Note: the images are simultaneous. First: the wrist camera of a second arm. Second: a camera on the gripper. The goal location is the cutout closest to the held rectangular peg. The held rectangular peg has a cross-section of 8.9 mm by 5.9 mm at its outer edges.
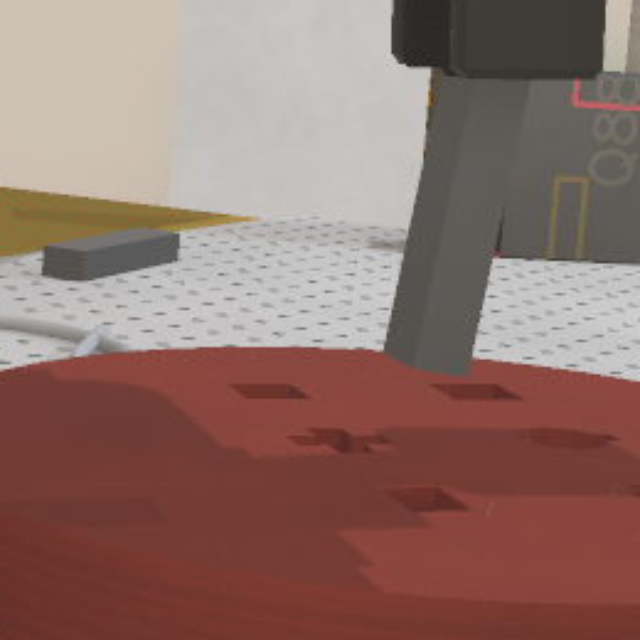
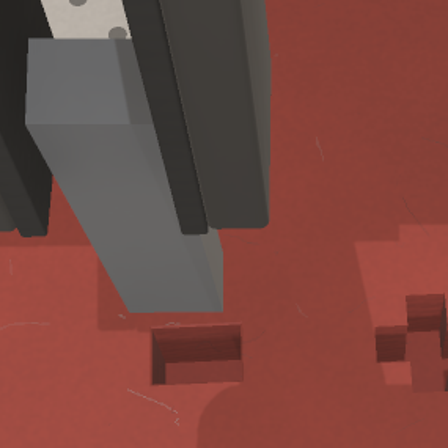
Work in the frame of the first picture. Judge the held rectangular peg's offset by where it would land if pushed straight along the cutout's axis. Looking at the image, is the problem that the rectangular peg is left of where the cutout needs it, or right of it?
It's left of it.

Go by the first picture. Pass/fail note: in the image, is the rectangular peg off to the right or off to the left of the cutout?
Off to the left

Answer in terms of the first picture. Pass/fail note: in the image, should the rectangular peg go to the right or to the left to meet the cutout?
To the right

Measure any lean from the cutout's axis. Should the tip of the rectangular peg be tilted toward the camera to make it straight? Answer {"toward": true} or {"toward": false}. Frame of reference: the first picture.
{"toward": false}

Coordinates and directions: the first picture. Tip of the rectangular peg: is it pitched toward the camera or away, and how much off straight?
Toward, 4°

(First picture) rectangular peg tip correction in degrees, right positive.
7

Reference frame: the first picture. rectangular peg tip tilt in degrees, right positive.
-7
